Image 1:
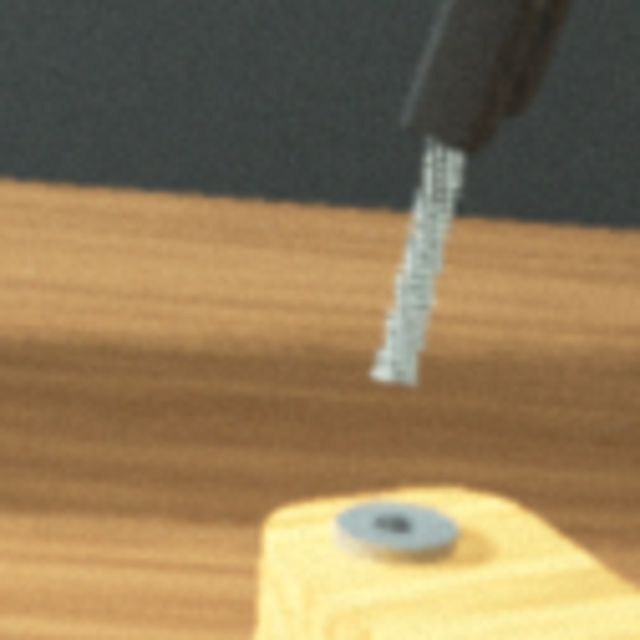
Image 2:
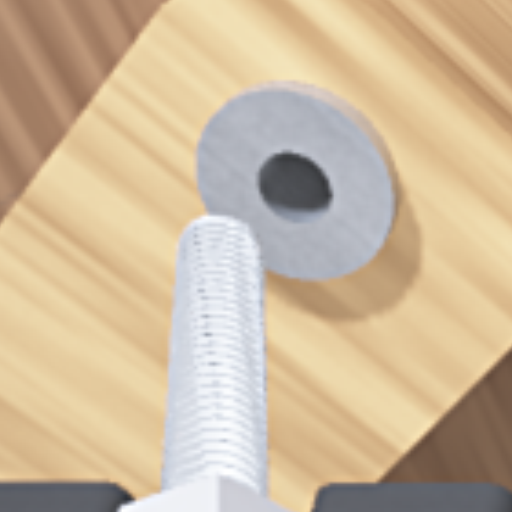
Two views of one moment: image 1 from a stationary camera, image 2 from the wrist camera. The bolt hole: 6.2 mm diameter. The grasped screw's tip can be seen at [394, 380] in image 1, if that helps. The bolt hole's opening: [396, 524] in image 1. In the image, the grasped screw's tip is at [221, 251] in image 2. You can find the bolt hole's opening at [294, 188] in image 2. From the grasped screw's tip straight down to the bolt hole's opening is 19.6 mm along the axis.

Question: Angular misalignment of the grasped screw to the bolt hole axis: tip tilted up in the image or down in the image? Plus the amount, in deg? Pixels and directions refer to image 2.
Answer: 5 degrees up
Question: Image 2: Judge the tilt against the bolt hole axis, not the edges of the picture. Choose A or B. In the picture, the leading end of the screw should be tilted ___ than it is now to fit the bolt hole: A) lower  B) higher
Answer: A
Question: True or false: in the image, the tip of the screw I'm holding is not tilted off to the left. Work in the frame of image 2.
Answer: False
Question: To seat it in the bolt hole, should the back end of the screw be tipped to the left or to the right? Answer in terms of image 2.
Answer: left
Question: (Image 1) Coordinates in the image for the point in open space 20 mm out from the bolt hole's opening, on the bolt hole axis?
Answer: [408, 381]
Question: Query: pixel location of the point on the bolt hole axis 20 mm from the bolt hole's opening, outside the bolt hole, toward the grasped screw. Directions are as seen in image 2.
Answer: [218, 280]
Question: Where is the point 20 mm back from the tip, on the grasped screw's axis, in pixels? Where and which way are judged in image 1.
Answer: [429, 230]
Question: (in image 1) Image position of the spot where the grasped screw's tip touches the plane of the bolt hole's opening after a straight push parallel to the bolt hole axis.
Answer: [382, 519]
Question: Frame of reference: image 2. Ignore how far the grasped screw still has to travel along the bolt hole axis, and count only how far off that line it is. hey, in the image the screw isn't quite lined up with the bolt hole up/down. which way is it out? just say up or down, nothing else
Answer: up
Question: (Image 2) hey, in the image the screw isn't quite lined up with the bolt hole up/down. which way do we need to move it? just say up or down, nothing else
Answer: down
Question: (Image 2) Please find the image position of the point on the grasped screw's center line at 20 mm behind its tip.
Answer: [217, 386]
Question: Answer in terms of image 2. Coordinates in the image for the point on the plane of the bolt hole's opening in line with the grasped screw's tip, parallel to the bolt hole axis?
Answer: [296, 164]
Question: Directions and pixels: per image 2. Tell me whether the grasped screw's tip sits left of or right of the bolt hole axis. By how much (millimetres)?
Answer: 0.6 mm right
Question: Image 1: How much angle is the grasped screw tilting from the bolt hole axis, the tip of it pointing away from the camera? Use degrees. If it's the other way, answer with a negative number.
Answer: -15
